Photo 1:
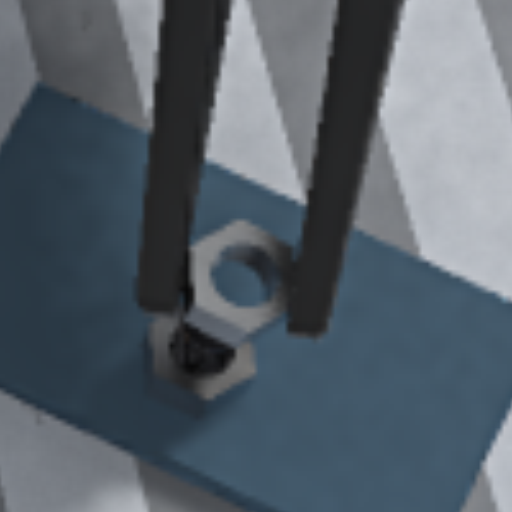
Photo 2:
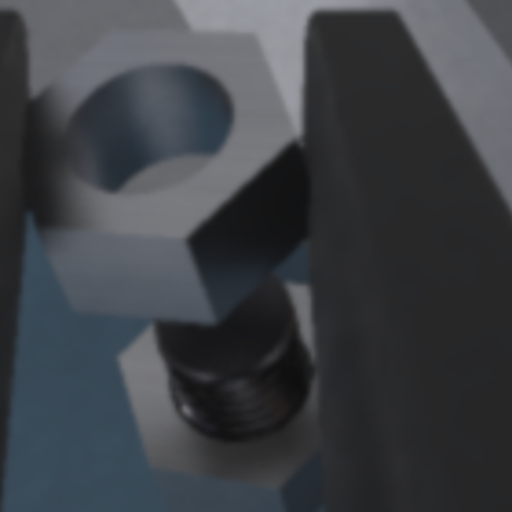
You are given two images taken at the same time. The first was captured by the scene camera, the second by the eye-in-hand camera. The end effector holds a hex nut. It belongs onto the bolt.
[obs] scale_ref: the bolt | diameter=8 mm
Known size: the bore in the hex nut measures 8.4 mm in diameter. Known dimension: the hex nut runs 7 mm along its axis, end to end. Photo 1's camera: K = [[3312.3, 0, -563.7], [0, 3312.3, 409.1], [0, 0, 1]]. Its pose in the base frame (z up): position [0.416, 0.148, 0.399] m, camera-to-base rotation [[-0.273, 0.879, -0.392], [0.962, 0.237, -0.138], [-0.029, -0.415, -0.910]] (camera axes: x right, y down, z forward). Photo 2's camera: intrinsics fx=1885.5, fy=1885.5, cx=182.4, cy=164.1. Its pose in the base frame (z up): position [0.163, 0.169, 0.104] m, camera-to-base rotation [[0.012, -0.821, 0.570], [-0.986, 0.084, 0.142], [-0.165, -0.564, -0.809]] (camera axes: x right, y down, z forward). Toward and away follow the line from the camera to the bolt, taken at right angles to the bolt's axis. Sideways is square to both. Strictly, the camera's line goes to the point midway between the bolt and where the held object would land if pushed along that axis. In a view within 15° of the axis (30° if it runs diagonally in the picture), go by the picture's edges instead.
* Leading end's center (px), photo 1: [231, 292]
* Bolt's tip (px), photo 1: [212, 324]
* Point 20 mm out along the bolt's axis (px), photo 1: [242, 252]
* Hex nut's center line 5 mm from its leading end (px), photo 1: [241, 280]
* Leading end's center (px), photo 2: [182, 217]
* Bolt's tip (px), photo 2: [223, 316]
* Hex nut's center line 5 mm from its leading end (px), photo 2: [157, 152]
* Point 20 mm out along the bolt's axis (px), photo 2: [158, 96]
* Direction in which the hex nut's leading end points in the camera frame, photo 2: [0.24, 0.65, 0.72]
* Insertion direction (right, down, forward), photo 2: [0.17, 0.56, 0.81]
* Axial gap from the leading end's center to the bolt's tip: 9.7 mm
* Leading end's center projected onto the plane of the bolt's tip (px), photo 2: [211, 314]
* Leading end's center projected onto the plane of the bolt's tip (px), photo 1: [216, 326]
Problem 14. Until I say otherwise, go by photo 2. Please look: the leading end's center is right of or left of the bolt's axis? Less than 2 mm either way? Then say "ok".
ok
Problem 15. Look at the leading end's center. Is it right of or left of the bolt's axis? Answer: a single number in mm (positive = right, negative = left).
-0.6
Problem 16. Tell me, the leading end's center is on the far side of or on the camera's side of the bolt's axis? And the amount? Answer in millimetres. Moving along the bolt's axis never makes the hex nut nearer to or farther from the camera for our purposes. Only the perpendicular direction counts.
0.3 mm to the far side
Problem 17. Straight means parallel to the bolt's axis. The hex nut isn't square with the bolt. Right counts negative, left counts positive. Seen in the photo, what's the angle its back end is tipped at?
2°
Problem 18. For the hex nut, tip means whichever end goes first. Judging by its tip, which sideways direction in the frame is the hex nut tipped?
Right
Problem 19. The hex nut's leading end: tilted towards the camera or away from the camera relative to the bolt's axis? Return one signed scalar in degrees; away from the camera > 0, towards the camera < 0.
-8
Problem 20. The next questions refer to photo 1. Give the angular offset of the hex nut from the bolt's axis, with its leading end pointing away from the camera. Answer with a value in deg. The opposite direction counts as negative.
6
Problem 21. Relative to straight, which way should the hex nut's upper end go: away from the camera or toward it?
Its upper end should go away from the camera.
